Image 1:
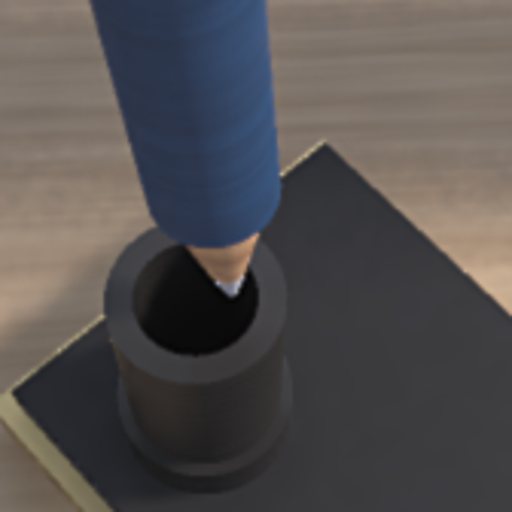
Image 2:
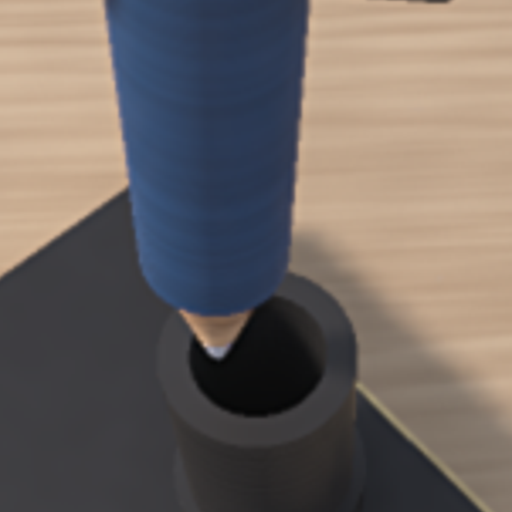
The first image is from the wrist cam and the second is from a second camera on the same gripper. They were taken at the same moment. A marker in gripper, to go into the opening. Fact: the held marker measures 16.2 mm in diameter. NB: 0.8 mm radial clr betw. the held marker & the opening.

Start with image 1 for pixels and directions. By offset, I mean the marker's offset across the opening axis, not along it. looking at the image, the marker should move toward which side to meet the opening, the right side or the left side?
the left side

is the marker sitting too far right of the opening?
yes

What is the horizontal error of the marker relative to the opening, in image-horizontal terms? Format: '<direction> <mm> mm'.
right 5 mm

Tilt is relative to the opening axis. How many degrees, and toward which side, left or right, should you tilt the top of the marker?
3 degrees, right

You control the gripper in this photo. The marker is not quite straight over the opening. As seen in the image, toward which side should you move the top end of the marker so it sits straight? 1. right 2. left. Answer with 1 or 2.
1

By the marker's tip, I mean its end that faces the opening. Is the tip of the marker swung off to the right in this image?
Yes.

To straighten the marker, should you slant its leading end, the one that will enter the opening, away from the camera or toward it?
away
